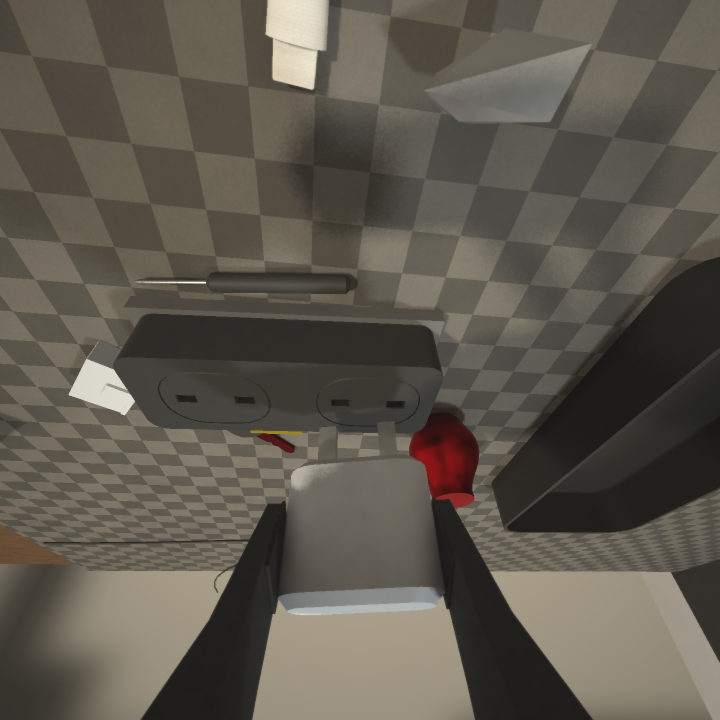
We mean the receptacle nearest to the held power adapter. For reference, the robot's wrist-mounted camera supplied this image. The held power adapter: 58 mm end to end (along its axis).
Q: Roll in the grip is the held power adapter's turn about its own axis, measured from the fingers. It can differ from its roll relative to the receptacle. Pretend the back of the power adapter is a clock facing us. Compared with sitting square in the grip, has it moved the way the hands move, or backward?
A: It has moved backward, 6.6°.
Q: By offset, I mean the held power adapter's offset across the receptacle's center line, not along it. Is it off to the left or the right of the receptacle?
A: left
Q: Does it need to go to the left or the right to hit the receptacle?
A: right
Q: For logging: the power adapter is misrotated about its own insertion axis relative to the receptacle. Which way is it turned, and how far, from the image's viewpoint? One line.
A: counterclockwise 11.4 degrees
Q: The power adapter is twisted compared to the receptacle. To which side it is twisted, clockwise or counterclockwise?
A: Counterclockwise
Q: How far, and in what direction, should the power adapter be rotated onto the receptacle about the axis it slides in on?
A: 11.4 degrees clockwise
